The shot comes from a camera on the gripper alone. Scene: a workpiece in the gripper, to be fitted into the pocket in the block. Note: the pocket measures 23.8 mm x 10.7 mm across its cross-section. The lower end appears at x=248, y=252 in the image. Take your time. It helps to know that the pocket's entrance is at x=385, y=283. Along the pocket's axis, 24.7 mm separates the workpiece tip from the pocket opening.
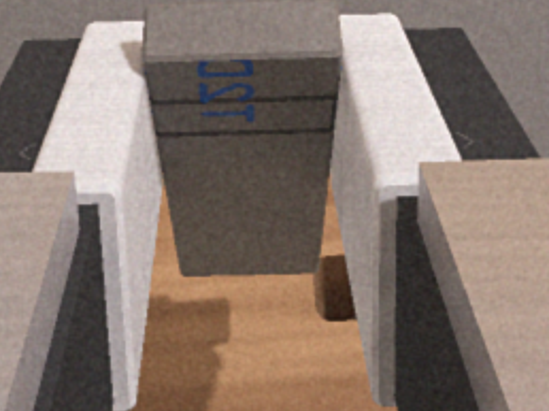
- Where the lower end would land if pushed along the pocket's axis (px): x=265, y=310
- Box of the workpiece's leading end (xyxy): [182, 229, 316, 274]
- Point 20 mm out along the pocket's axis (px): x=384, y=235

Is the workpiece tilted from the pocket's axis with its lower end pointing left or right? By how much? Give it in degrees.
Left, 6 degrees

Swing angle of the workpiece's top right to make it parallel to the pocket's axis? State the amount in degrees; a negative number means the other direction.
-6
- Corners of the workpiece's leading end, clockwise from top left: x=183, y=233, x=312, y=229, x=316, y=271, x=182, y=274
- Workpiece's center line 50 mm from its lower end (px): x=242, y=67

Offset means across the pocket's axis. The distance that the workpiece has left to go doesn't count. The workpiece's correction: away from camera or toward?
Away from the camera.

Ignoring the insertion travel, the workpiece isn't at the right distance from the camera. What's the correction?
Move it farther from the camera.
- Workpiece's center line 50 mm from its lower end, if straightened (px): x=195, y=70
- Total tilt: 6 degrees
